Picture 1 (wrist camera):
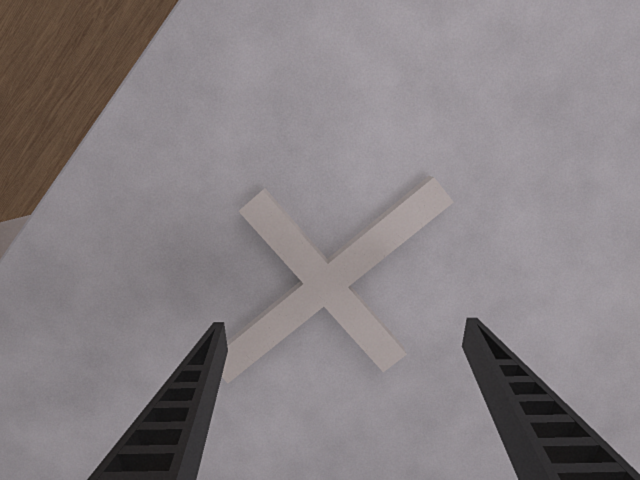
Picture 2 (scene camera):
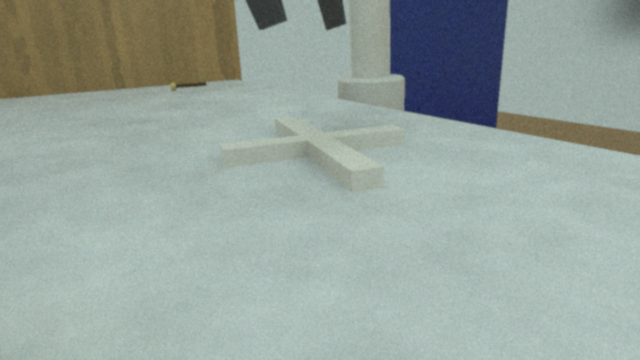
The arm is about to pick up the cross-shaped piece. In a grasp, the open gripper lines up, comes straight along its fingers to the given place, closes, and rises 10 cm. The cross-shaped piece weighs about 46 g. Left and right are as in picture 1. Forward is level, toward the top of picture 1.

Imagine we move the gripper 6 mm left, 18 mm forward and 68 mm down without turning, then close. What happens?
It slips out as the fingers close.

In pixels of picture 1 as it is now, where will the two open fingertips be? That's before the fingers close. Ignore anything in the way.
(238, 252) and (413, 249)

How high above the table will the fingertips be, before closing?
11 mm

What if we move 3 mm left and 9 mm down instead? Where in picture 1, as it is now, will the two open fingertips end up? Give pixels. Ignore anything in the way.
(222, 327) and (449, 323)

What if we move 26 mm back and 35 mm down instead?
(243, 354) and (436, 351)
